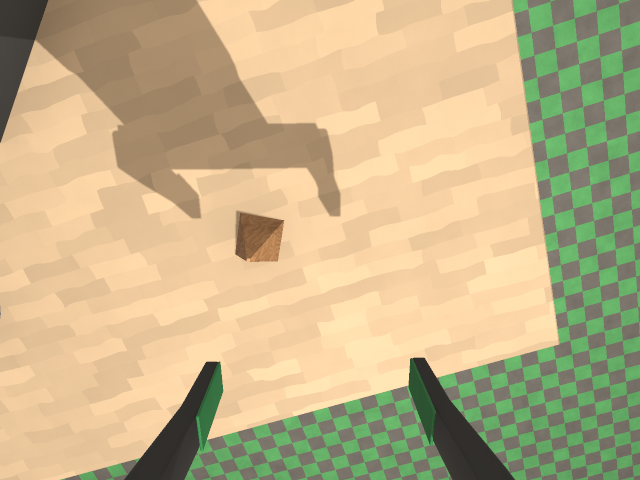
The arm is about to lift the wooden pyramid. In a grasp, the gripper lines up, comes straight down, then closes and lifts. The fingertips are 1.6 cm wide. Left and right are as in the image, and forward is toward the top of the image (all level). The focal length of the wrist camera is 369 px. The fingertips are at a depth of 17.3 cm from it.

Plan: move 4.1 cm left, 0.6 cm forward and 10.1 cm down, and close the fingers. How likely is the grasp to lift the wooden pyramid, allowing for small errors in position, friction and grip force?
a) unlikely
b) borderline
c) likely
a
